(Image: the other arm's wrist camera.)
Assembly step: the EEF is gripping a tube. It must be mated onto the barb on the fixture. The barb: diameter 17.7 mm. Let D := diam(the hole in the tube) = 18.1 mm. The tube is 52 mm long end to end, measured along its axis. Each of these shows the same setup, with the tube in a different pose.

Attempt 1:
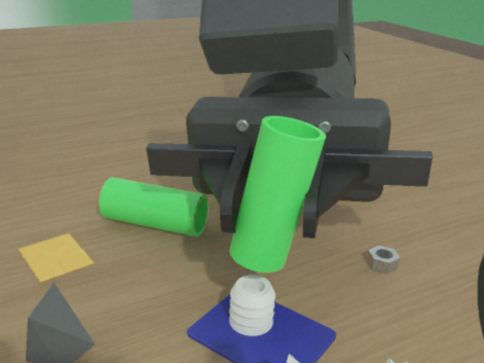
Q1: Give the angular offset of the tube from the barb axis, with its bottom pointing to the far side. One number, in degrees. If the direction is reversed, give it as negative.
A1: -3.5
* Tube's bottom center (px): [257, 256]

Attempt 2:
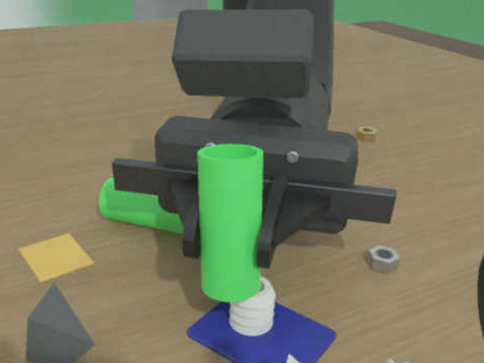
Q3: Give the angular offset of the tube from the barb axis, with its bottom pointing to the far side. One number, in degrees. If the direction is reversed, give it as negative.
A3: -8.3
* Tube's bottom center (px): [231, 287]

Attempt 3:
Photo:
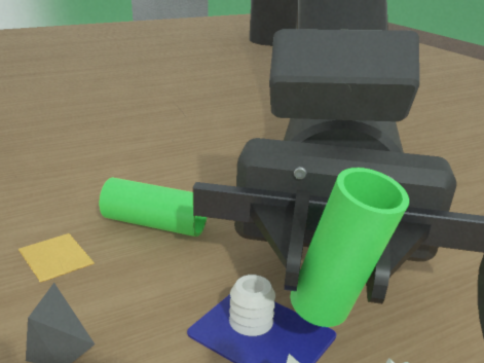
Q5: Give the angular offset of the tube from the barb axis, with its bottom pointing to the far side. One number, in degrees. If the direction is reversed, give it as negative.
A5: 7.6
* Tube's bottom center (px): [319, 302]

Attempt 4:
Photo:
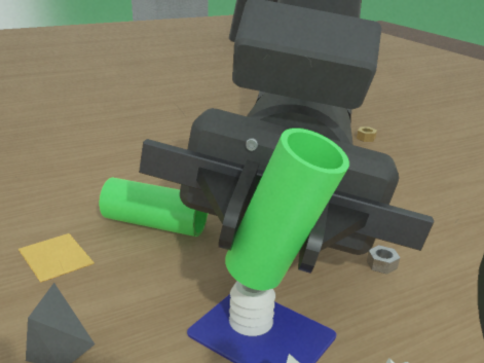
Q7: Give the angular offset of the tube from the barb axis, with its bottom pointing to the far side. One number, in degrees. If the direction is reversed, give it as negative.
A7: 7.7
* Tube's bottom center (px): [253, 267]

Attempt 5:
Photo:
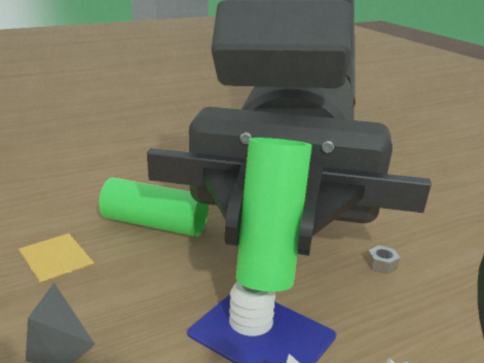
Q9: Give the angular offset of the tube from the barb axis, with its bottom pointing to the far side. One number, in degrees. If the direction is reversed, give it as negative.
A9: -16.4
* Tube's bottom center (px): [264, 280]

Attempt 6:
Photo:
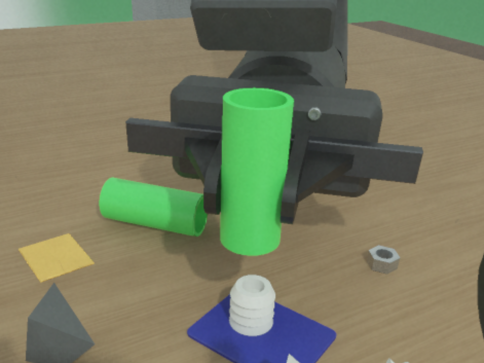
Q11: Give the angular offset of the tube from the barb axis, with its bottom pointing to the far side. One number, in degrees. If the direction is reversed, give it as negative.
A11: 0.0
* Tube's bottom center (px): [250, 239]

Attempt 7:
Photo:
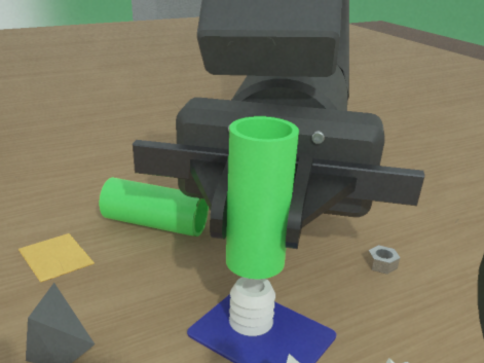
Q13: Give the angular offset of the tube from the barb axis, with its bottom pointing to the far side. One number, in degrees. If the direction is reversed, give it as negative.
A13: 0.0
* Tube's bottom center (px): [255, 261]

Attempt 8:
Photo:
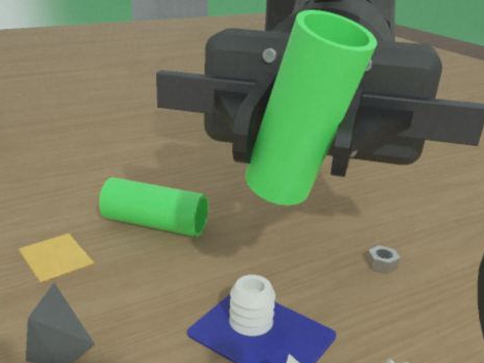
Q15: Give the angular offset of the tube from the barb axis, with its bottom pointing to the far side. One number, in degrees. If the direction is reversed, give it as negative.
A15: 10.9
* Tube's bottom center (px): [277, 183]
